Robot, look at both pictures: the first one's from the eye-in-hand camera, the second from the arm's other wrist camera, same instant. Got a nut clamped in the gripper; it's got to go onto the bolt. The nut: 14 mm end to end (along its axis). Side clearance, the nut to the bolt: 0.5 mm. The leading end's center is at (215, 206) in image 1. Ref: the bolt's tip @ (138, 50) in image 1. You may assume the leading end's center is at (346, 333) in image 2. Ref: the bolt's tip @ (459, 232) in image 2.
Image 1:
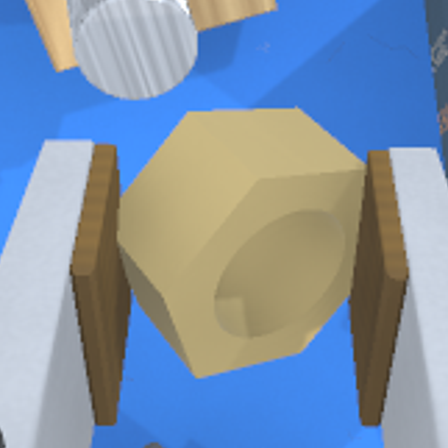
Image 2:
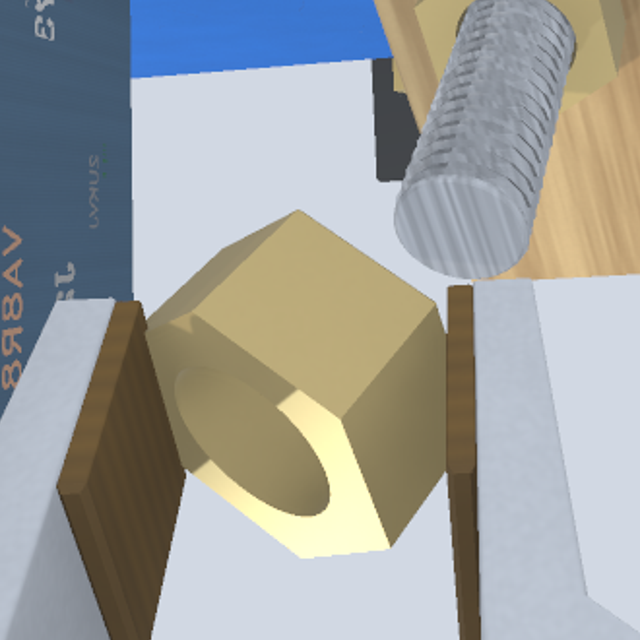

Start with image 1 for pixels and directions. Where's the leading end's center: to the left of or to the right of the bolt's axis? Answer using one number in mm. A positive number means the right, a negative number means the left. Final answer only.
4.2
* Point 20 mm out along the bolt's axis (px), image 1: (161, 144)
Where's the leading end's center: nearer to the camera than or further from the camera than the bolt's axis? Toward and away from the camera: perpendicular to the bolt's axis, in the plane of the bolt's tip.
Further
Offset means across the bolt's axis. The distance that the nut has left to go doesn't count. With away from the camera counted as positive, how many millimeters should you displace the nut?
-8.5 mm
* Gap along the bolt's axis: 22.7 mm
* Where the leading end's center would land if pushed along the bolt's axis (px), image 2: (406, 174)
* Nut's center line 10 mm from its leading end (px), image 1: (263, 256)
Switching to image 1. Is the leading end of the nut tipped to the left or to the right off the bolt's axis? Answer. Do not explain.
Left
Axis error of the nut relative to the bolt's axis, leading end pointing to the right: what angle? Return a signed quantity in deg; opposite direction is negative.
-20
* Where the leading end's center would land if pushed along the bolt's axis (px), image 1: (184, 97)
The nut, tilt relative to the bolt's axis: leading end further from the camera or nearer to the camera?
Nearer
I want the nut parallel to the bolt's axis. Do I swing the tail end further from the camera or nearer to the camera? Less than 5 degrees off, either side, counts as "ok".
ok
